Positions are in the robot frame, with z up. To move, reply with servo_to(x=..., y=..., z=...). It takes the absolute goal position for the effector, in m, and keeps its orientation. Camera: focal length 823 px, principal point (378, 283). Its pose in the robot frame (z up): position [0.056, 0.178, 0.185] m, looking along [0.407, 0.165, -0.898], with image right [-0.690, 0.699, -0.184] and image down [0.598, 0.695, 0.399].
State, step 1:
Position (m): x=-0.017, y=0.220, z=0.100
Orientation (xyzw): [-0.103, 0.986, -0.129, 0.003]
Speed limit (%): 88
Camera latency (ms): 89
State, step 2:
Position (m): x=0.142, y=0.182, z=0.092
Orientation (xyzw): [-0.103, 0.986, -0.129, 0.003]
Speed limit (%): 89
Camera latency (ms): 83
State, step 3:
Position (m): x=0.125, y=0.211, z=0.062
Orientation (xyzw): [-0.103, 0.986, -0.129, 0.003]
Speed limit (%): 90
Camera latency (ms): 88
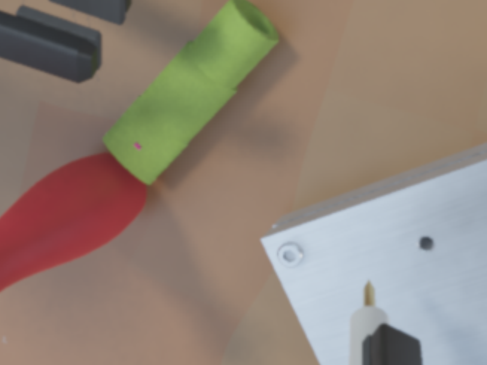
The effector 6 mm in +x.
servo_to(x=0.131, y=0.211, z=0.062)
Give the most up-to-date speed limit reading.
90%
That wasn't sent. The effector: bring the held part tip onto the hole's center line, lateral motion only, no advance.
servo_to(x=0.117, y=0.217, z=0.062)
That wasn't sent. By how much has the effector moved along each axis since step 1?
x=0.142, y=-0.009, z=-0.038
